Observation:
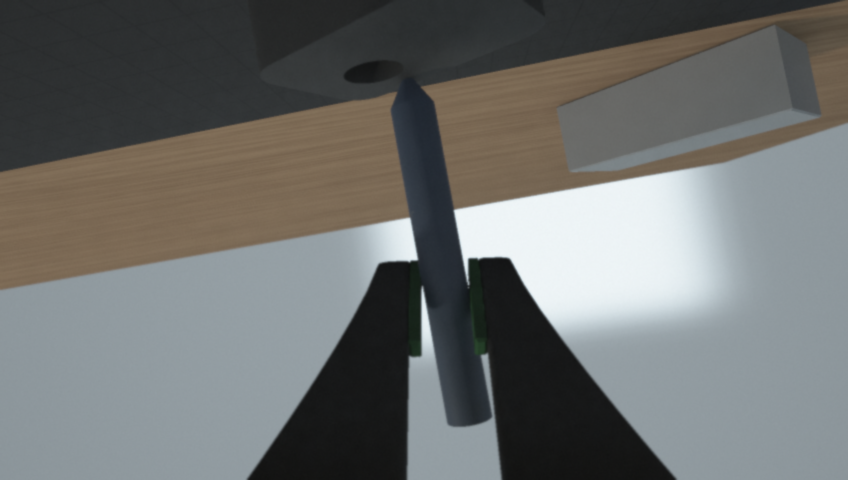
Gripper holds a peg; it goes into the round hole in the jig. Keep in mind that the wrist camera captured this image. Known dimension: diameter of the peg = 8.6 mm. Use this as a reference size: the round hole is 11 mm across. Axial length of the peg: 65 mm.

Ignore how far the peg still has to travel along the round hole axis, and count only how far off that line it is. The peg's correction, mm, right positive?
-5.9 mm
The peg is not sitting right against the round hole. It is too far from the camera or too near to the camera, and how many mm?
Too far from the camera, by 7.1 mm.
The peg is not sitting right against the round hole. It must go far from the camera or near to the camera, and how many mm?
Near to the camera, by 7.1 mm.
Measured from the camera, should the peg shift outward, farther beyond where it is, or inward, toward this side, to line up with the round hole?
Inward
